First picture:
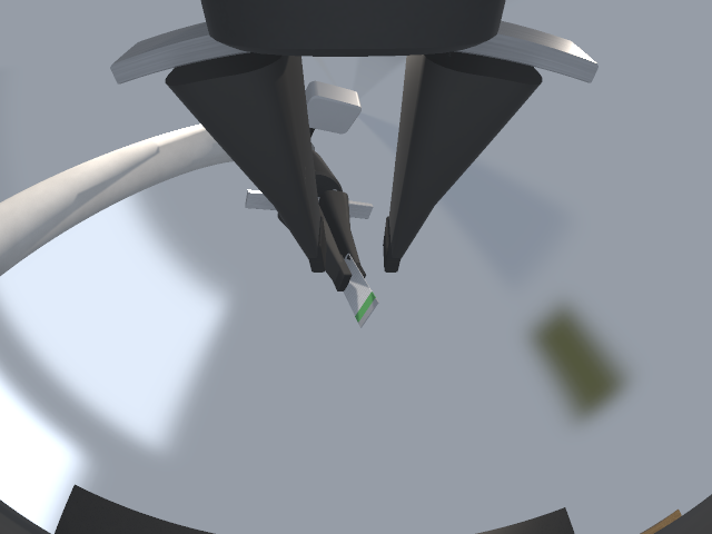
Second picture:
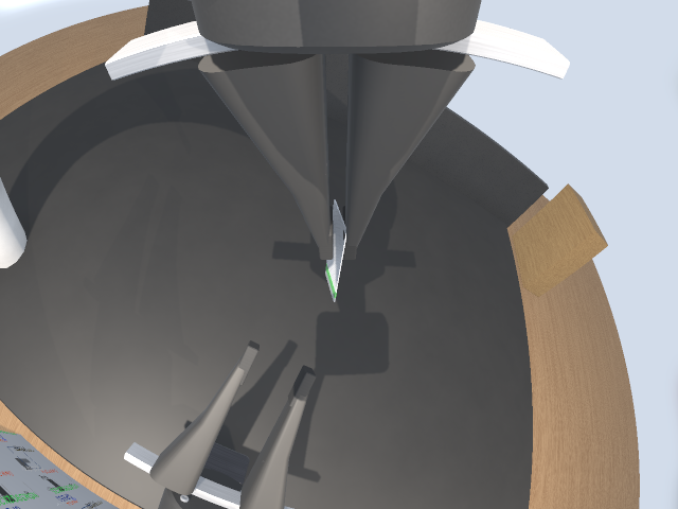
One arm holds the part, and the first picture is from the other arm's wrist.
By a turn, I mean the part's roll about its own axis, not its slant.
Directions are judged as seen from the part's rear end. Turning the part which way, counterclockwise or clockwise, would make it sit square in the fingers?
Clockwise
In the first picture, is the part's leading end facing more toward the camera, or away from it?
Toward
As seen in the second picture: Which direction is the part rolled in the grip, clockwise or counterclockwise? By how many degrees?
15 degrees counterclockwise
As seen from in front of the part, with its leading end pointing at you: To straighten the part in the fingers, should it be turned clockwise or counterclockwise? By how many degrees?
15 degrees counterclockwise
